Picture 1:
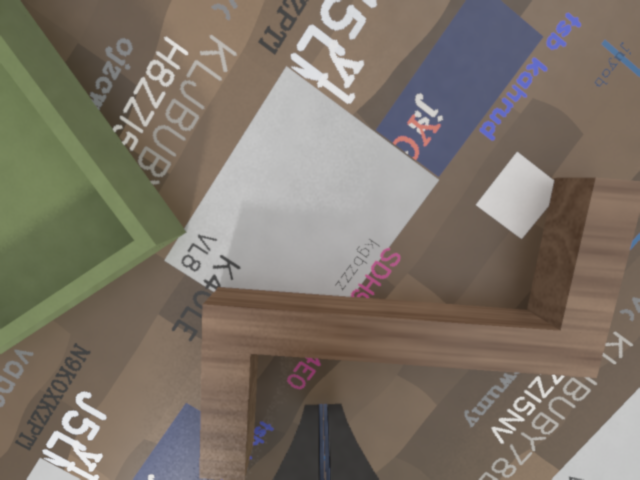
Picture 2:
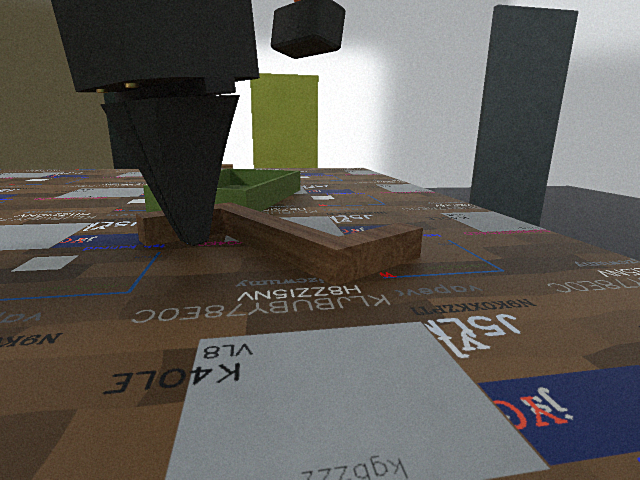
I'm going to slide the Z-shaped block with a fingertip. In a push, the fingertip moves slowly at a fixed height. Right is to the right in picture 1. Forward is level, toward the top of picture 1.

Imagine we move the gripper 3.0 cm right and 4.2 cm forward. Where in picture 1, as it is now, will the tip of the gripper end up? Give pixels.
(416, 298)

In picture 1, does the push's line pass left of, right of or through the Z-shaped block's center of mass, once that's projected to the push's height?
Through it

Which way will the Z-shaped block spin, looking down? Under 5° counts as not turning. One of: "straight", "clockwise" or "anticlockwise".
straight
